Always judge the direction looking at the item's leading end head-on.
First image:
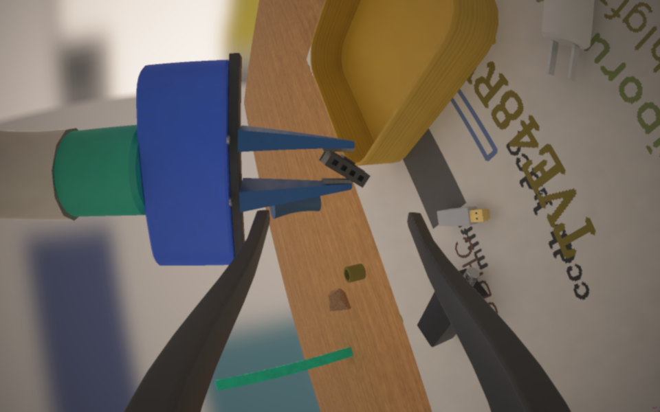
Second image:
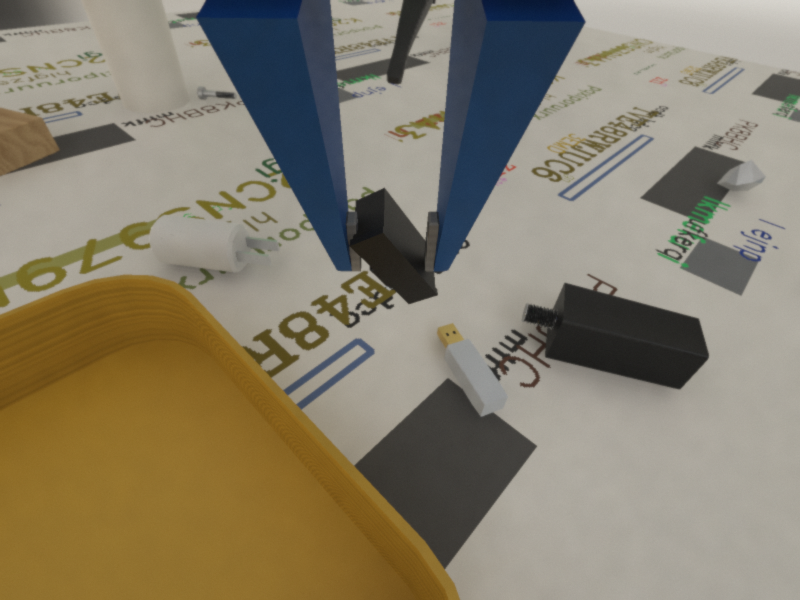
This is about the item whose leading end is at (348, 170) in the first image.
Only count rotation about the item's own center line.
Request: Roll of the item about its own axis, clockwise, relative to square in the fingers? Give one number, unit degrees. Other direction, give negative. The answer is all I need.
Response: +30.3
